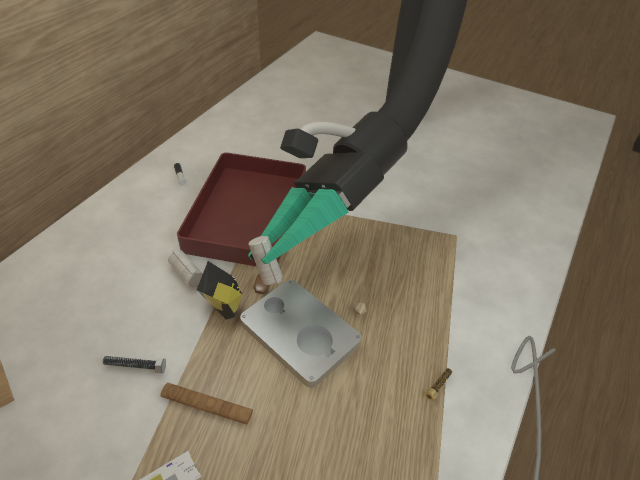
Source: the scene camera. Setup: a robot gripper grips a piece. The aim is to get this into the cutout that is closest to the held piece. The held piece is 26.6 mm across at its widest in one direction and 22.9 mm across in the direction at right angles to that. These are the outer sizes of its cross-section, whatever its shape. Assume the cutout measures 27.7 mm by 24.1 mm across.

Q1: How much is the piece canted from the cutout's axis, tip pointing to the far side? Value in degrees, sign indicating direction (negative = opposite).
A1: -28

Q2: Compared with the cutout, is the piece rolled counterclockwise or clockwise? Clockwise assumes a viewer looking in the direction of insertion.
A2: Clockwise

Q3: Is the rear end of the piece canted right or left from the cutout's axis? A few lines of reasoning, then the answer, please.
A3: Tip at (273, 280)
50 mm back along its center line: (258, 240)
If it were straight, that would be at (271, 250)
The difference has a component of 13.3 px left
At about 0.93 px/mm, that's 13.3 / 0.93 = 14.3 mm
Its rear end leans asin(14.3 / 50) = 17° that way, so its tip points right
Answer: Left
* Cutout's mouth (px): (274, 305)
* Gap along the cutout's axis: 47.7 mm
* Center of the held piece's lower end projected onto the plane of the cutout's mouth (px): (274, 306)
